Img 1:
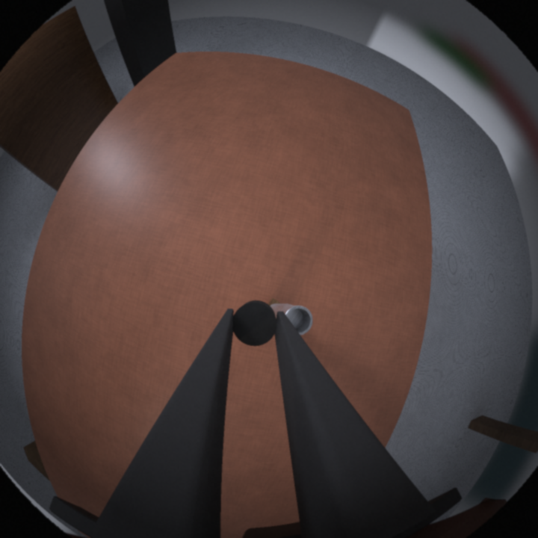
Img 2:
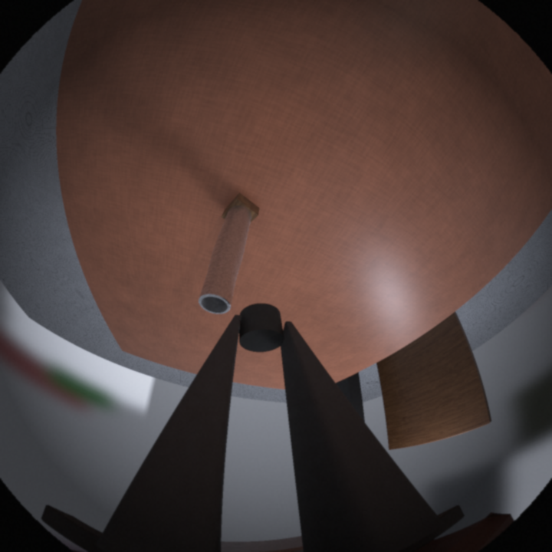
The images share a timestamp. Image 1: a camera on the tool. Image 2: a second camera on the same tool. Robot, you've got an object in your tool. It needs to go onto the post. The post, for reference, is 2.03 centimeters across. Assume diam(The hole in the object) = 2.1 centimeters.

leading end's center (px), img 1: (256, 319)
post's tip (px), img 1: (298, 320)
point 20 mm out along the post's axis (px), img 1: (307, 323)
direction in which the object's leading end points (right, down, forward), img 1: [0.01, 0.07, 1.00]
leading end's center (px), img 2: (259, 316)
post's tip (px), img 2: (214, 305)
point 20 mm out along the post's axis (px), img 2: (207, 334)
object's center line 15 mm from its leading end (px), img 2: (261, 337)
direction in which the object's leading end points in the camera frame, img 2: [-0.10, -0.66, 0.74]
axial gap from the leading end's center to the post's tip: 3.0 mm
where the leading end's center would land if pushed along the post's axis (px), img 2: (260, 312)
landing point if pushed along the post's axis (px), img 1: (256, 319)
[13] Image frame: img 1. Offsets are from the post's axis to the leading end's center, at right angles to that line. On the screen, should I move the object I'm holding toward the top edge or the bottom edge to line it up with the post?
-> bottom
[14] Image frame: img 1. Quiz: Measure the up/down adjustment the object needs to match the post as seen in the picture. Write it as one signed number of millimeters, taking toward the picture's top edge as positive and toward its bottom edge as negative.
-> -1.5 mm
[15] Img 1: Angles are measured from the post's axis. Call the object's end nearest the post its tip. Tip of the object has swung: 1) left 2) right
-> 2
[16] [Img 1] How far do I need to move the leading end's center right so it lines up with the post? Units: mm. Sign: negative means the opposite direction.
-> 28.4
